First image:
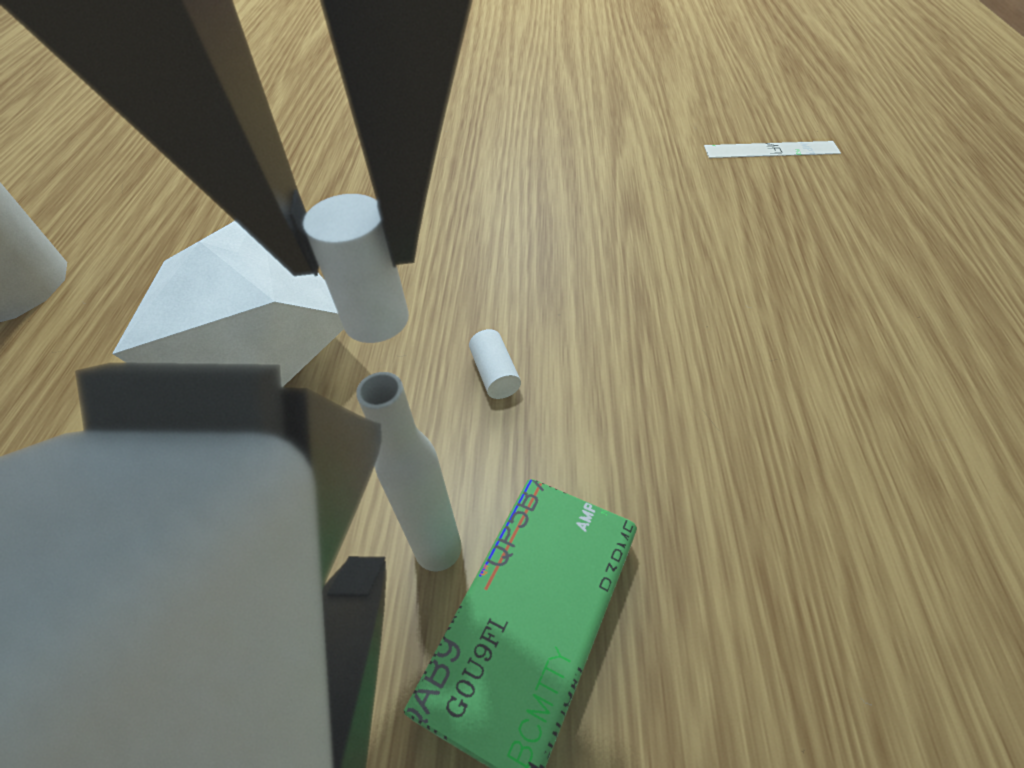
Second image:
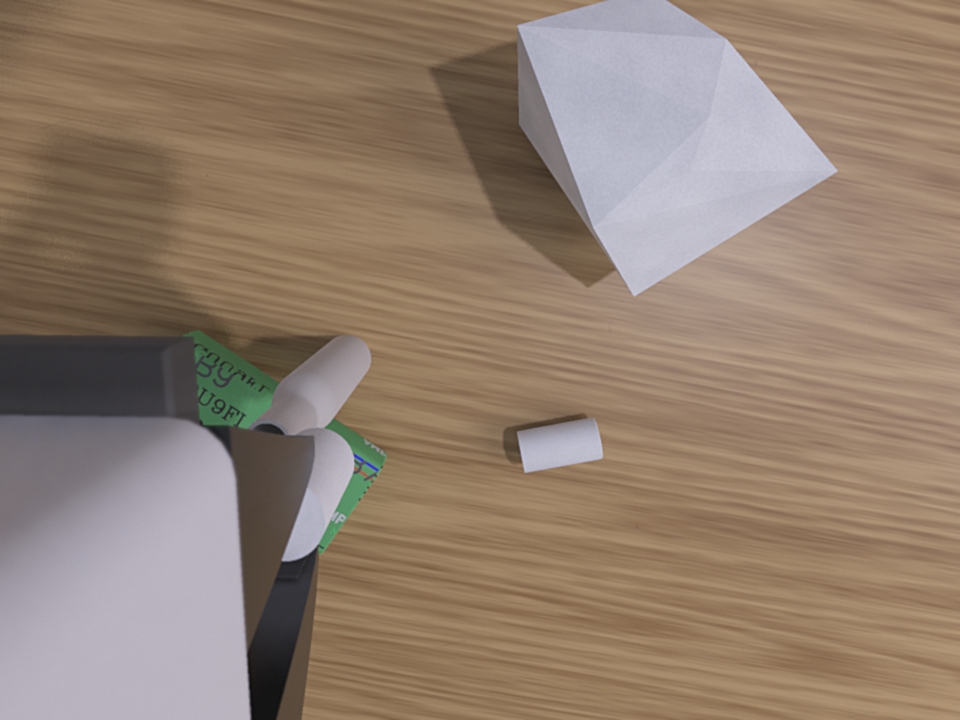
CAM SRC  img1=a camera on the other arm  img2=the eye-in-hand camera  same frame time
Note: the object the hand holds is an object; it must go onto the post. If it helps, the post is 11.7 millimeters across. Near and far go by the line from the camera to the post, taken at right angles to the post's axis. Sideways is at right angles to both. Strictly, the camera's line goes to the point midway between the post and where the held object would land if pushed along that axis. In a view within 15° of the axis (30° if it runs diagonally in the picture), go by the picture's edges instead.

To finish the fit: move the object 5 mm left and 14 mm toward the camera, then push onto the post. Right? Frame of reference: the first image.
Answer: Yes. It's already straight, so go ahead.
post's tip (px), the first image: (379, 389)
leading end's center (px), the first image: (376, 319)
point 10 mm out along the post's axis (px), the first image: (369, 363)
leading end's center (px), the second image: (318, 461)
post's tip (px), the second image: (267, 442)
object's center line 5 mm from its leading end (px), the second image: (313, 469)
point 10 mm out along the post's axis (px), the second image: (254, 456)
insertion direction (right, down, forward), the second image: [0.01, -0.20, 0.98]
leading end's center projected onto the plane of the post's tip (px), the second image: (327, 447)
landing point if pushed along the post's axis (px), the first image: (384, 345)

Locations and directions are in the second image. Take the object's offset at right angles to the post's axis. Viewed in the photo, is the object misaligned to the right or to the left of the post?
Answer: Right

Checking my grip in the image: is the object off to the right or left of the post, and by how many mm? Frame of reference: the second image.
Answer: Right, 15 mm
